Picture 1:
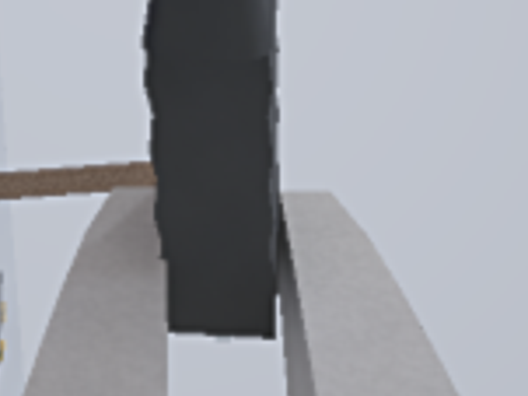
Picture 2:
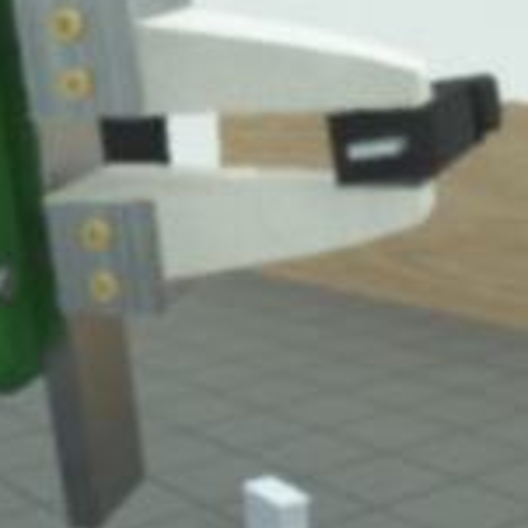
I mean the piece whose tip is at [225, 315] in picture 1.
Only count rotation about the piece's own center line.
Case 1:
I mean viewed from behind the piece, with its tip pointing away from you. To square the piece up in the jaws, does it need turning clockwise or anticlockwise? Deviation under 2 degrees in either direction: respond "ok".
anticlockwise
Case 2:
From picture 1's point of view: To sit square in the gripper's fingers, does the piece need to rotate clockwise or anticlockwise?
anticlockwise
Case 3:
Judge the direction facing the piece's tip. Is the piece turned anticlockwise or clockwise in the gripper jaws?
anticlockwise
